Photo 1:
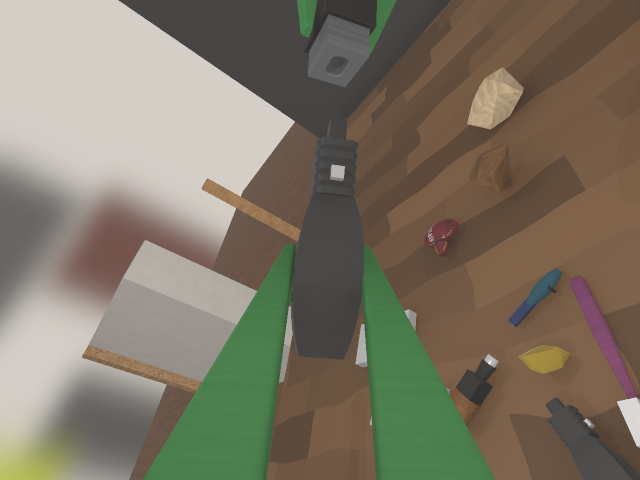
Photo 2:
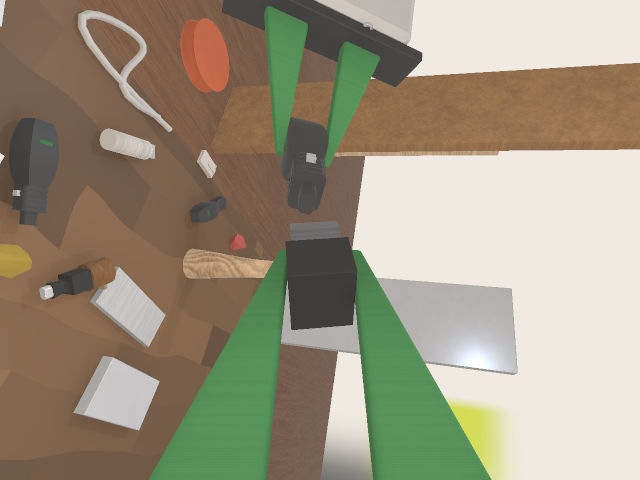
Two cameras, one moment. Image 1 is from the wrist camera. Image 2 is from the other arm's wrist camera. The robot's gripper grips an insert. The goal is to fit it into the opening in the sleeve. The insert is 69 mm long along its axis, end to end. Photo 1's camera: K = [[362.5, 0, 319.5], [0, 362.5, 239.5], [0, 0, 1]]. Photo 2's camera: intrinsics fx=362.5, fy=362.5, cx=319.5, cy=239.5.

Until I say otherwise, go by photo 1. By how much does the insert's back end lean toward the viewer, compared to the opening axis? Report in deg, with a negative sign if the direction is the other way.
1
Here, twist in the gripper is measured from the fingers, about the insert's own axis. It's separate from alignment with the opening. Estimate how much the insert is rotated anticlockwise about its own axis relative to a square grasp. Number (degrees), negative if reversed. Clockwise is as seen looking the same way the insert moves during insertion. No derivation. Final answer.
-8
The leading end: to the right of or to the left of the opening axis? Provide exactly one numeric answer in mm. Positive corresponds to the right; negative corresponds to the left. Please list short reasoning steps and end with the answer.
Leading end at (337,124), opening at (337,67)
Gap along the axis ≈ 21.2 mm
Pushed straight in, it lands at (339,64)
Its miss has a component of 2.8 px to the right
Scale that way ≈ 3.1 px/mm
Offset = 2.8 / 3.1 = 0.9 mm
Final answer: 0.9
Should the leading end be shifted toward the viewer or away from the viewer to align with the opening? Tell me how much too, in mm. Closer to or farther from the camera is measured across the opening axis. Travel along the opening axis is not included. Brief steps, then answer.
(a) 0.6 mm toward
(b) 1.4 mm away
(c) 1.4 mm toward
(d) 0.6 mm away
Photo 1: leading end at (337,124), opening at (337,67)
Photo 2: leading end at (307,204), opening at (313,245)
Let g be the gap along the axis, d the offset away from photo 1's camera, and s the offset to the right in photo 1
s ≈ 0.9 mm
In photo 1 it looks 16.1 mm out along the axis: 0.8 g + 0.6 d = 16.1
In photo 2 it looks 14.6 mm out along the axis: 0.63 g - 0.68 d + 0.37 s = 14.6
Solving: g = 21.2 mm, d = -1.4 mm
Final answer: b
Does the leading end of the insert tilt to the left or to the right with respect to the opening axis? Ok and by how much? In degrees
2° right
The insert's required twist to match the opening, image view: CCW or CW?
CW
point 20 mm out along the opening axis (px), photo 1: (334,123)
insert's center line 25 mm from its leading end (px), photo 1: (331,201)
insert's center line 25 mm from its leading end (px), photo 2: (305,171)
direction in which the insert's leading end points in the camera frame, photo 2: [0.07, 0.61, -0.79]
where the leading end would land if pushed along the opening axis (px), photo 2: (313,240)
